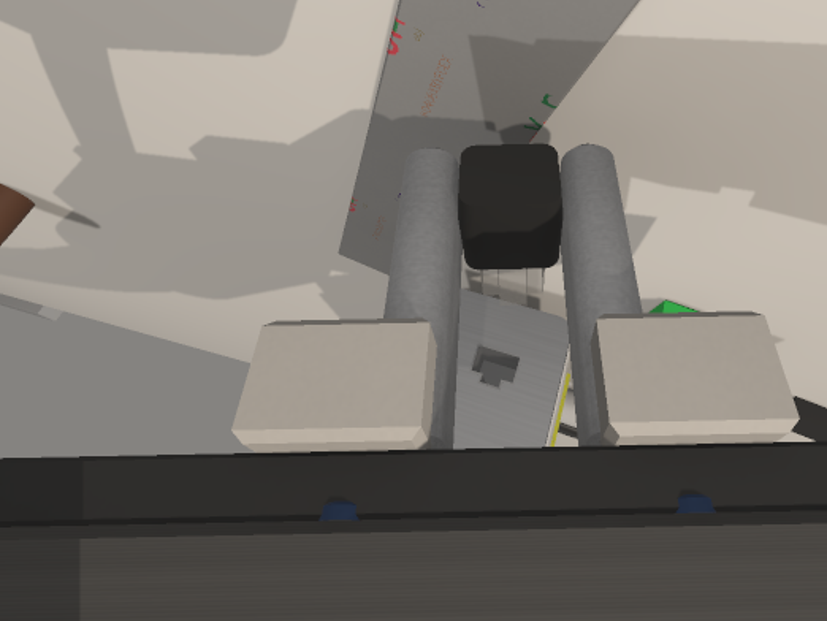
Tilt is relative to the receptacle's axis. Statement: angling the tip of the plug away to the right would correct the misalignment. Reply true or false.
true
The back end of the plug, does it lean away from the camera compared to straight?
Yes
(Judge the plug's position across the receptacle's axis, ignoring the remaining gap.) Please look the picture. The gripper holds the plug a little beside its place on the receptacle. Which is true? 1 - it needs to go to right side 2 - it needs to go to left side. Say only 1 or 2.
2
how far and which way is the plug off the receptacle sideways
7 mm right
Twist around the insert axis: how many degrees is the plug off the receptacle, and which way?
18°, counterclockwise
